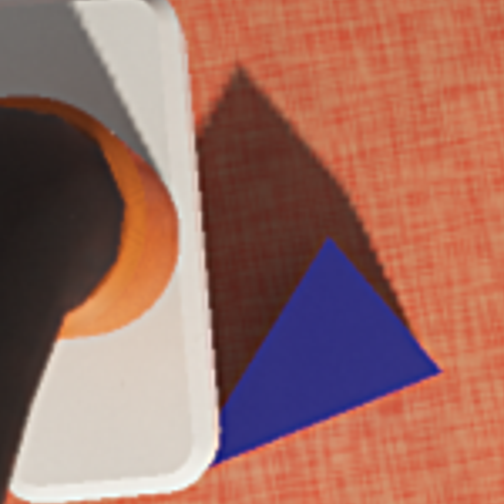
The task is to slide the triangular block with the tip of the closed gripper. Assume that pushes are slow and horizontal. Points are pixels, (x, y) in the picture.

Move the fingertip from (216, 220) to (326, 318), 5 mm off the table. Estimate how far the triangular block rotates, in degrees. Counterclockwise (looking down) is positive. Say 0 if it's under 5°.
-25
